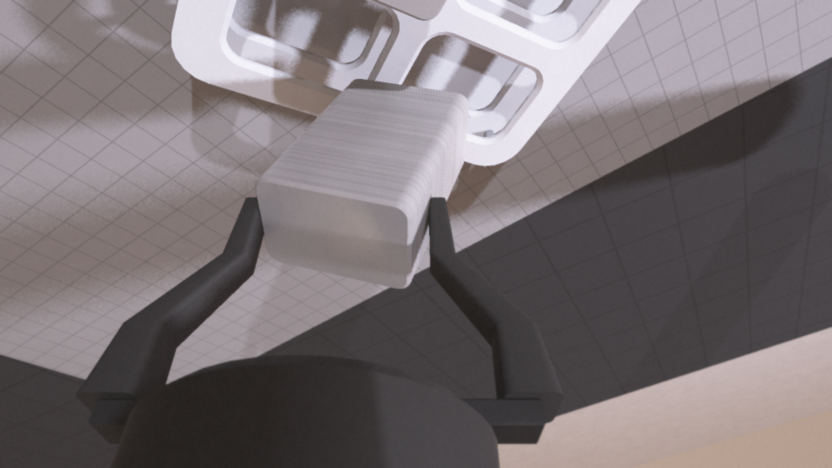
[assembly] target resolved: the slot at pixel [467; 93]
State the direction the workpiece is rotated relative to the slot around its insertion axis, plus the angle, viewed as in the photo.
counterclockwise, 27°

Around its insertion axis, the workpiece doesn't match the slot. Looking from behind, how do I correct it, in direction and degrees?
Clockwise by 27°

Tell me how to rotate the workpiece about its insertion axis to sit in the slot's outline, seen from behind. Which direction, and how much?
Clockwise, 27 degrees

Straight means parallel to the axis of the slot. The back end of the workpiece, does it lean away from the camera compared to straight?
No

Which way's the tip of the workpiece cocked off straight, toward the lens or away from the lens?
Away

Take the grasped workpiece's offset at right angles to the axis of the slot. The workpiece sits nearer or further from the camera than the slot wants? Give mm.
Nearer, 7 mm.

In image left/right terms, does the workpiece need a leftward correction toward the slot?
No

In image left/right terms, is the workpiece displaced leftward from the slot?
Yes

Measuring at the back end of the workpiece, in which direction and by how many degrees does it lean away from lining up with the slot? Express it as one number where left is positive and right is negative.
+21°

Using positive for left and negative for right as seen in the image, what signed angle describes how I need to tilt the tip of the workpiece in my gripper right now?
21°
